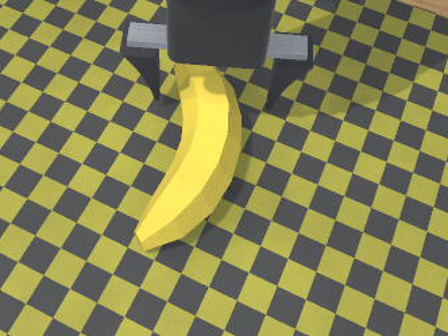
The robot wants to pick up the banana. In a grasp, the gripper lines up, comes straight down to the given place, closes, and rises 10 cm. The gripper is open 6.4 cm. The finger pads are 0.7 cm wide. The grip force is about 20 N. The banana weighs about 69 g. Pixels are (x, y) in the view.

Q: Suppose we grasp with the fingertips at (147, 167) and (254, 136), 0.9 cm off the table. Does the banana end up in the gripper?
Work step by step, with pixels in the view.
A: Way in: clear.
The fingers overlap it by 2.0 cm from their tips.
Width at the pads: 4.2 cm
Once gripped, the pads press on it about 15° from head-on.
Weight: about 69 g
Center of mass: (199, 142), 0.6 cm horizontally from the middle of where it's gripped
The pads can hold that.
Answer: Yes
